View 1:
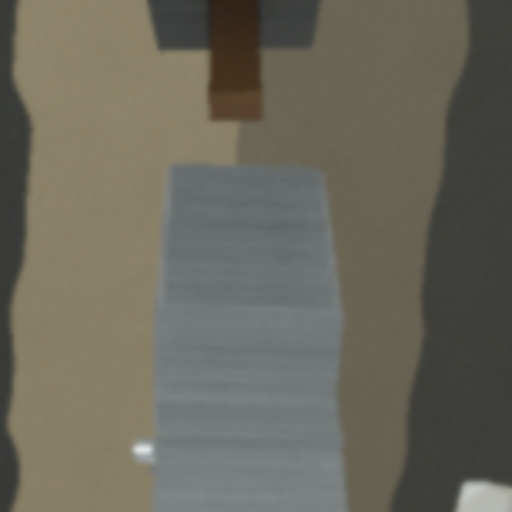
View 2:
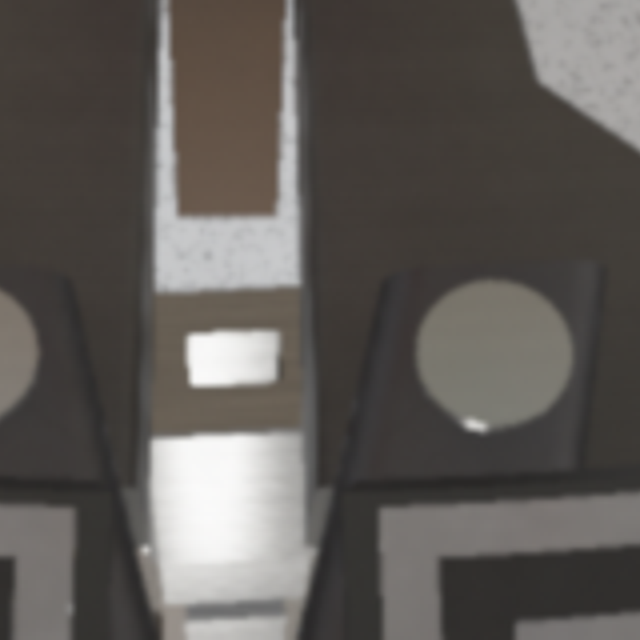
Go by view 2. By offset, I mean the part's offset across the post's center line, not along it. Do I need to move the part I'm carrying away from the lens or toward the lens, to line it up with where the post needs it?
I need to move it toward the lens.

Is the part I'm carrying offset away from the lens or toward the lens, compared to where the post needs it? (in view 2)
It's offset away from the lens.

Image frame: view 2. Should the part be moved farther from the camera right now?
No
